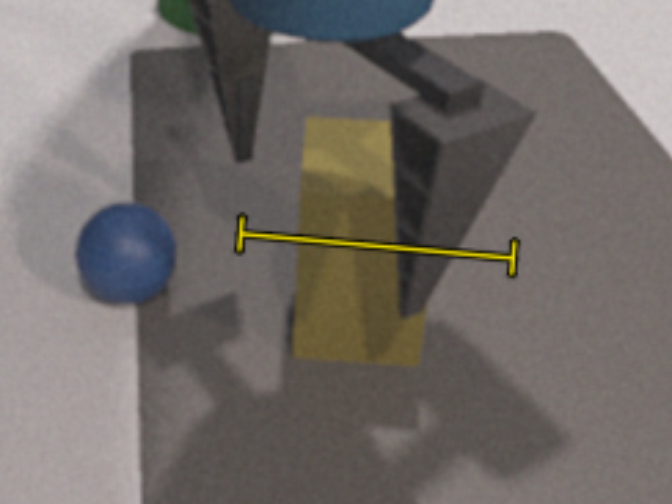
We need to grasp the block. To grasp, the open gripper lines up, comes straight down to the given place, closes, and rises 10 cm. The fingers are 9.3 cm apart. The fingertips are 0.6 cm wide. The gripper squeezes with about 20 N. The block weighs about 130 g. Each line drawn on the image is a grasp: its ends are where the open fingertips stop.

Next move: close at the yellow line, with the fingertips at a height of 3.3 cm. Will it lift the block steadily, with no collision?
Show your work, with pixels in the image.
Open fingertips: (240, 233) and (513, 258)
Way in: clear.
The fingers overlap it by 3.6 cm from their tips.
Width at the pads: 4.3 cm
Once gripped, the pads press on it head-on.
Weight: about 130 g
Center of mass: (362, 241), 0.1 cm horizontally from the middle of where it's gripped
The pads can hold that.
Answer: Yes.
